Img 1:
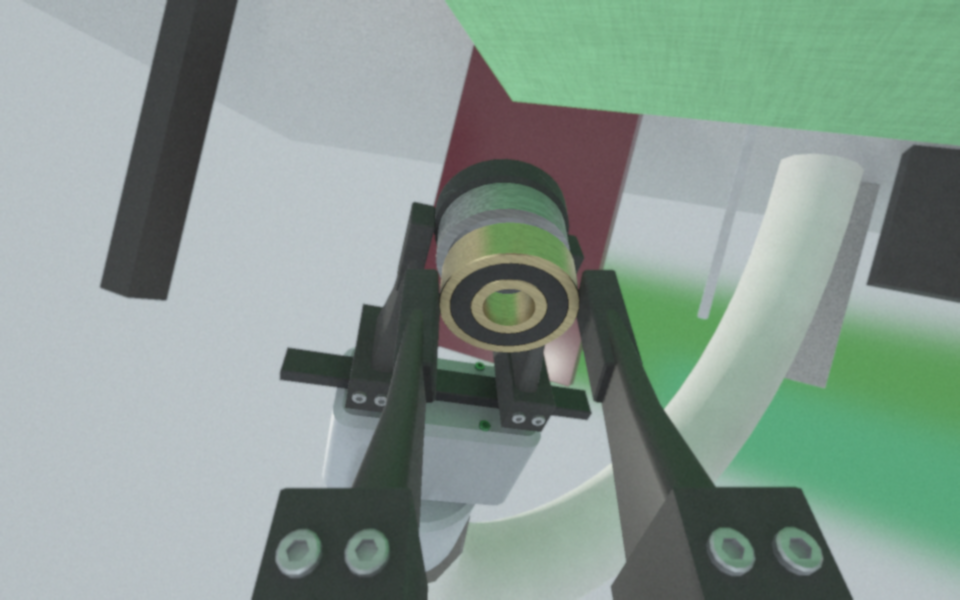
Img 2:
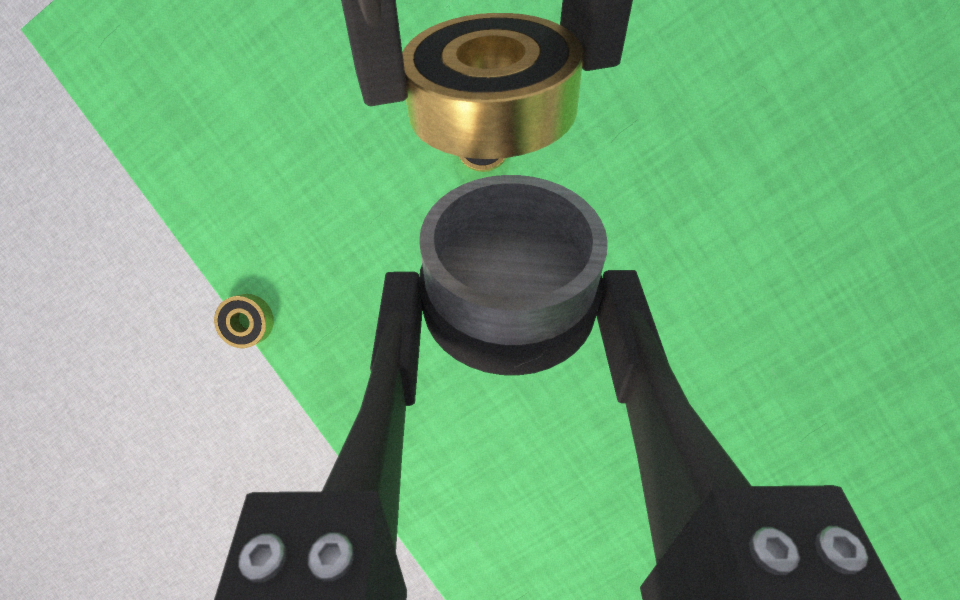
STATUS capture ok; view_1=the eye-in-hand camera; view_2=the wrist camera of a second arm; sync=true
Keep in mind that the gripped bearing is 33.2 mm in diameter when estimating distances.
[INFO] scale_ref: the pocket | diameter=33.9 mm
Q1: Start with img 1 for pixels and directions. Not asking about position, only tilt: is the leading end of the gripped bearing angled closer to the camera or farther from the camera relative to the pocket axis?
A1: farther
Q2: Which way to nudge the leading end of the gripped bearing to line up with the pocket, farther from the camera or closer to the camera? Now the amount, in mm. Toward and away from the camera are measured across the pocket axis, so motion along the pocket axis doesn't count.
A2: farther, 14.9 mm
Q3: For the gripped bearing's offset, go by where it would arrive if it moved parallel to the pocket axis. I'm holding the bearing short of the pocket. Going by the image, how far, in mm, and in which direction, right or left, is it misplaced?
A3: 1.2 mm, right
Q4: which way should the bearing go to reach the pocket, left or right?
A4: left
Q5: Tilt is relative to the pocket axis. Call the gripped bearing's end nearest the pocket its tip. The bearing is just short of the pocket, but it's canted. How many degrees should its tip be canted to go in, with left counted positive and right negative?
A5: +2°
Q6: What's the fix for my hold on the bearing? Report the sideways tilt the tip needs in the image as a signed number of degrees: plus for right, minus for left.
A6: -2°
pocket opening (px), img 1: (503, 262)
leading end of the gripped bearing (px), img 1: (508, 276)
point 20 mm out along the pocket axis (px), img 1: (505, 312)
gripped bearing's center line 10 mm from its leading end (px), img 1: (508, 304)
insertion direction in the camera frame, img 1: [0.00, -0.73, 0.68]
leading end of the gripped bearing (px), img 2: (492, 108)
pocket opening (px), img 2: (512, 235)
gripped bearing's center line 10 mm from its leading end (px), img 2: (490, 57)
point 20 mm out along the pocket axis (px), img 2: (517, 158)
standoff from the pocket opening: 21.1 mm
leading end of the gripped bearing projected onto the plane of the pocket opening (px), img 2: (491, 190)
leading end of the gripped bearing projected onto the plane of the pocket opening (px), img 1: (504, 223)
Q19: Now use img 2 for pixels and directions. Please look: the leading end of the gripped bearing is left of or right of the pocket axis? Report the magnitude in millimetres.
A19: left, 5.1 mm
